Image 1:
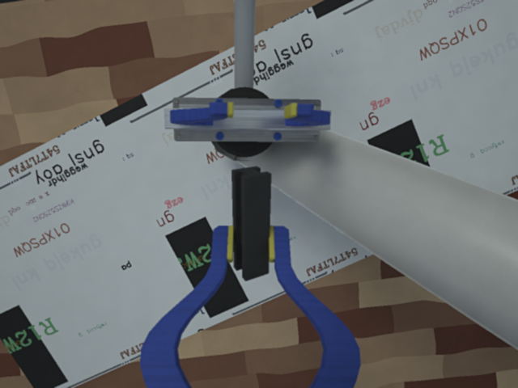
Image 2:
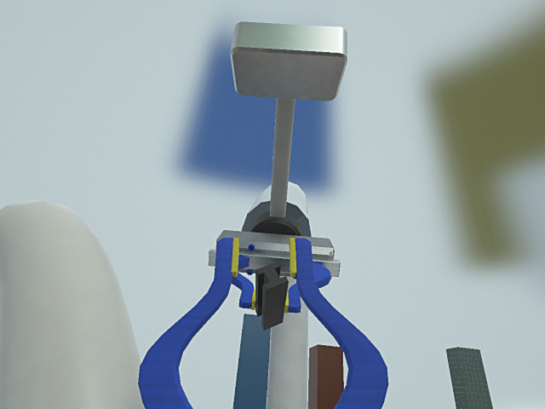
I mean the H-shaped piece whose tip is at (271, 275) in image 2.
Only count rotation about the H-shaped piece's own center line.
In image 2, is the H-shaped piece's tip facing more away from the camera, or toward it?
toward
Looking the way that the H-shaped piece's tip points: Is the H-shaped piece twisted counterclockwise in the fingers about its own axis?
no
